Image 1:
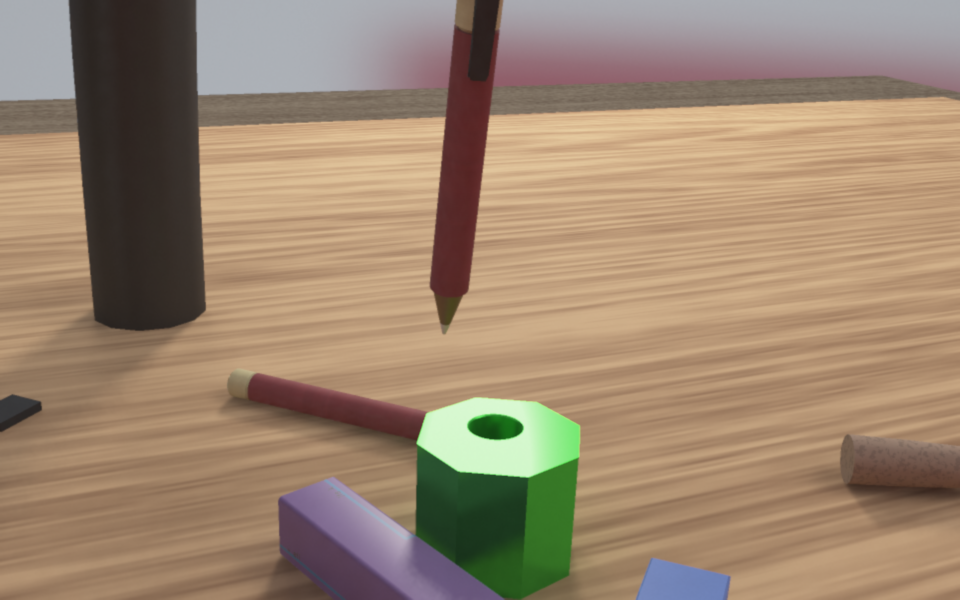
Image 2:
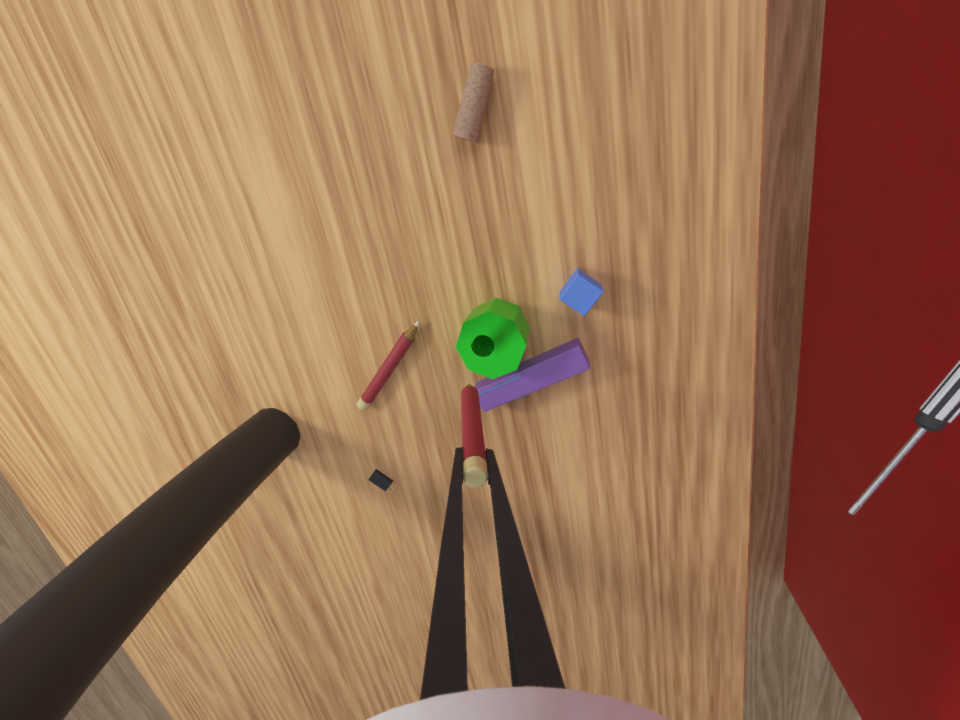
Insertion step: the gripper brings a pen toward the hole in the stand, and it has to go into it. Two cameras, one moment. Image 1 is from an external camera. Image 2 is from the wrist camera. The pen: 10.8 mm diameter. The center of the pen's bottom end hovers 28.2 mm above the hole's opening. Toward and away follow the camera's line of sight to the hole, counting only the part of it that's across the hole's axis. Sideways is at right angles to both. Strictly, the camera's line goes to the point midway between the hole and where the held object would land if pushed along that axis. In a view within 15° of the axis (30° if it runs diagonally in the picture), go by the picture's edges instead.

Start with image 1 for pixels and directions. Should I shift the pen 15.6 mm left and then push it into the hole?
Not yet. That move goes the wrong way. Swing the pen's back end 4° left and 13° away from the camera, pivoting on its leading end. Move the pen 15.6 mm right. Then push it straight in.
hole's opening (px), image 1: (495, 426)
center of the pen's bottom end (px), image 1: (444, 333)
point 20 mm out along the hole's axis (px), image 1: (498, 363)
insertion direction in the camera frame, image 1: [-0.04, 0.93, 0.35]
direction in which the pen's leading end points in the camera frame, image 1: [-0.11, 0.83, 0.55]
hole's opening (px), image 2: (483, 346)
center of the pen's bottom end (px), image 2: (468, 383)
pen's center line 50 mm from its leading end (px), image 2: (471, 422)
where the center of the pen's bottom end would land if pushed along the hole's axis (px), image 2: (477, 366)
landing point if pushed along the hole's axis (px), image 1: (441, 423)
